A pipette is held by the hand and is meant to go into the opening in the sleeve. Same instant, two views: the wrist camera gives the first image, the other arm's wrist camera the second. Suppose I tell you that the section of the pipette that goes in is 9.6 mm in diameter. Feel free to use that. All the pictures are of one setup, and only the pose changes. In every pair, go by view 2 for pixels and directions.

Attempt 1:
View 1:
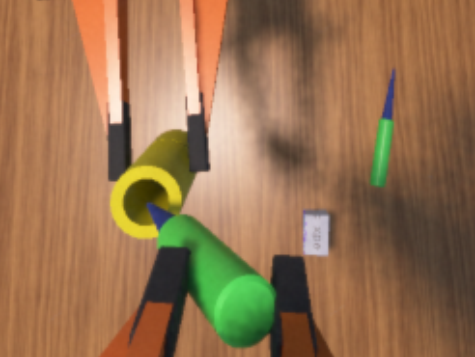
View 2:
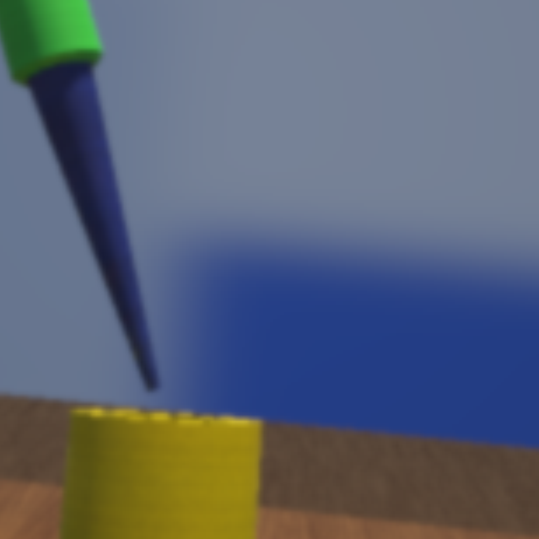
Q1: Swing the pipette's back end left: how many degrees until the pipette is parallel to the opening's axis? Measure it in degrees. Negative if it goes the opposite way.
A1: -22
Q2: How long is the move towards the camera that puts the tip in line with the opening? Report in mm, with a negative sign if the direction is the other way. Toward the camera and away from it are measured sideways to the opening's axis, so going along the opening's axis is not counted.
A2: 0
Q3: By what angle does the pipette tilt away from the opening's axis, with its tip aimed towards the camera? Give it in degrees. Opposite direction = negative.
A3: -2
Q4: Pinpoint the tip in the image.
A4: (154, 390)
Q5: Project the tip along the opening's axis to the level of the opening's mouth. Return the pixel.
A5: (152, 415)
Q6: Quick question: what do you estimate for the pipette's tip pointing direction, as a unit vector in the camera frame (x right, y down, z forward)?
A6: [0.30, 0.94, -0.18]

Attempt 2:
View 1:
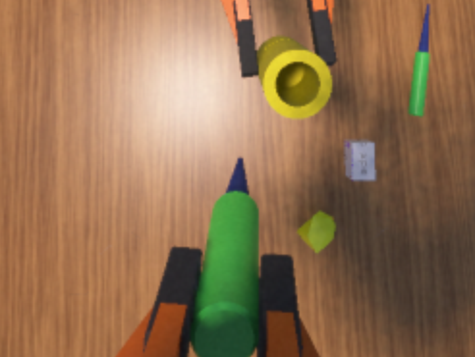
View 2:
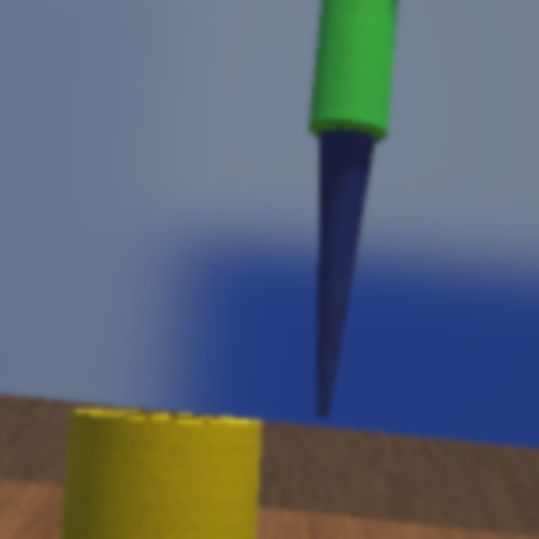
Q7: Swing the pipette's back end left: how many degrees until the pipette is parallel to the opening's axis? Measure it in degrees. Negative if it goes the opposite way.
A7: 3
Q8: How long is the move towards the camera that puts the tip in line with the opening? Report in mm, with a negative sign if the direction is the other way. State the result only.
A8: 26
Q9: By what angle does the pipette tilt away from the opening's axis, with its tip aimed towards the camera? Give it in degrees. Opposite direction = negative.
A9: 3
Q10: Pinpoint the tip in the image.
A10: (322, 418)
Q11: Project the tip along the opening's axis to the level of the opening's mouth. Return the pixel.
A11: (322, 421)
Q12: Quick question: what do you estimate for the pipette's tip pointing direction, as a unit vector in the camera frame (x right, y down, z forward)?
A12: [-0.12, 0.95, -0.29]

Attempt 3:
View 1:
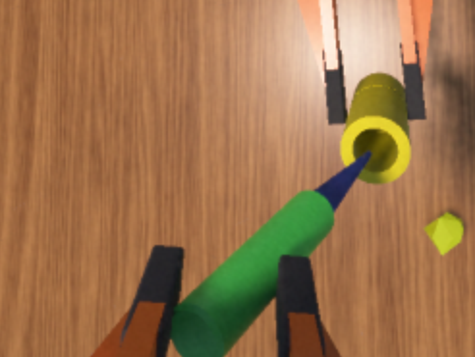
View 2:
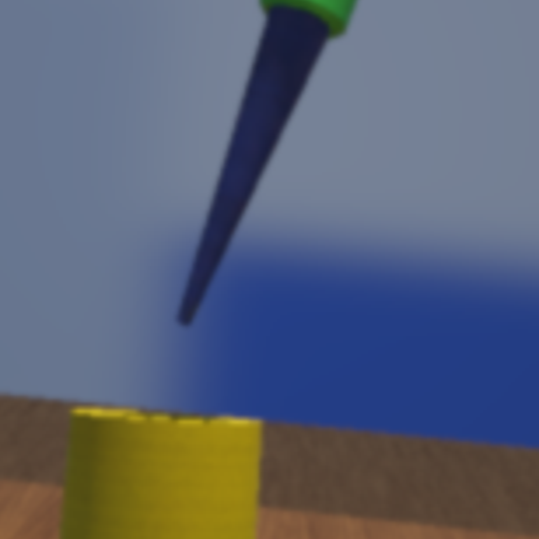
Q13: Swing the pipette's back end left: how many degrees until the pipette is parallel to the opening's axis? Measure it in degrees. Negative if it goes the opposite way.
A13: 17
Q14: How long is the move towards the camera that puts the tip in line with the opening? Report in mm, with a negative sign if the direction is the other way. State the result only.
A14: -3
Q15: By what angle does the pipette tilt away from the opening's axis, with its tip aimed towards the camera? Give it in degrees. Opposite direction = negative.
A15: 0
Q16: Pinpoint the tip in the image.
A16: (182, 324)
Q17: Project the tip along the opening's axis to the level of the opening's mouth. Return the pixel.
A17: (175, 418)
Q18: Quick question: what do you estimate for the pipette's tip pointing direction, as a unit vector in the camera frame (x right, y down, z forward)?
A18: [-0.36, 0.90, -0.24]

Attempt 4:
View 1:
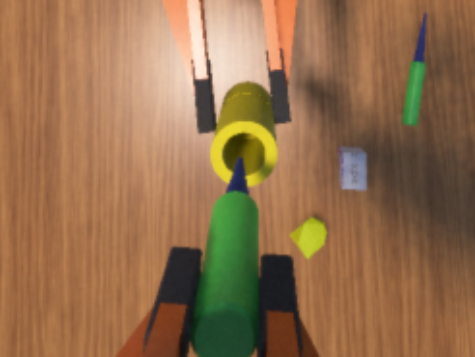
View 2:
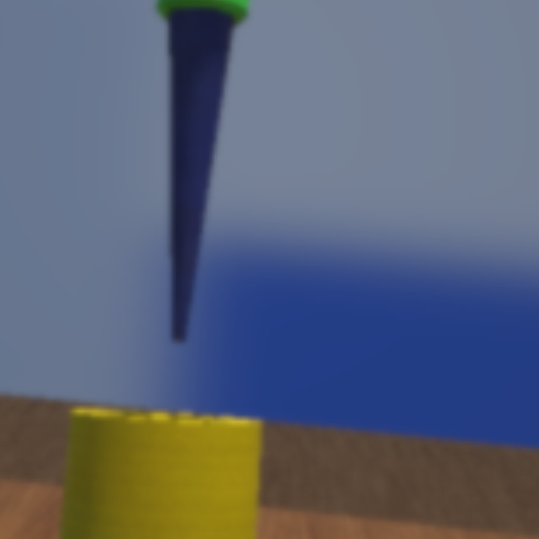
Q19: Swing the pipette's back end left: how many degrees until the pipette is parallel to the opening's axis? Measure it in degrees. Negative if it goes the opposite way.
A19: 0
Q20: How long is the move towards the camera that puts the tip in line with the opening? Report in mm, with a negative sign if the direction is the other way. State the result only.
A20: -1
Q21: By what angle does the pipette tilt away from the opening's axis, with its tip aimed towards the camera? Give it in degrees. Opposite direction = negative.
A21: 0
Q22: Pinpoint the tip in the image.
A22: (178, 342)
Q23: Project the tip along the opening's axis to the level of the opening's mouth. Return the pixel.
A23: (173, 417)
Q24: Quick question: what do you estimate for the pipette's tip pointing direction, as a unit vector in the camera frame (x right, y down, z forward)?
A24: [-0.06, 0.97, -0.24]

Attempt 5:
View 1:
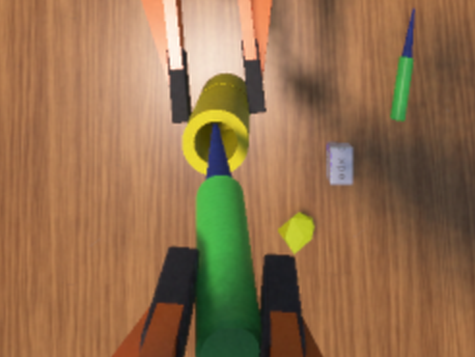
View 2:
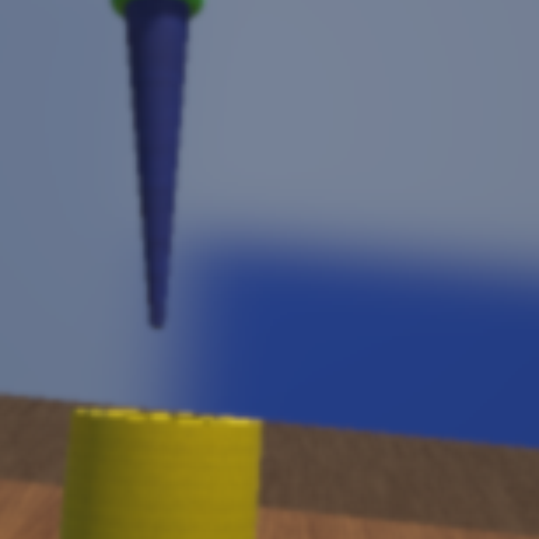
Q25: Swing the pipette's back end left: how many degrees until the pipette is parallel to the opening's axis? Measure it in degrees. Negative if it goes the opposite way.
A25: -4
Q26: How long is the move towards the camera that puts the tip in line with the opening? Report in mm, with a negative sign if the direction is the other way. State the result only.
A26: -9
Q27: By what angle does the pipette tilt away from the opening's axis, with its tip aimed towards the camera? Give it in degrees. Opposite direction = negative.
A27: 9
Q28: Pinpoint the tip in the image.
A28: (157, 326)
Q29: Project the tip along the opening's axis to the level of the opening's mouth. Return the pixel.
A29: (150, 418)
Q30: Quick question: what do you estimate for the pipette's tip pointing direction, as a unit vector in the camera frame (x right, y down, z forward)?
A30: [0.02, 0.92, -0.39]
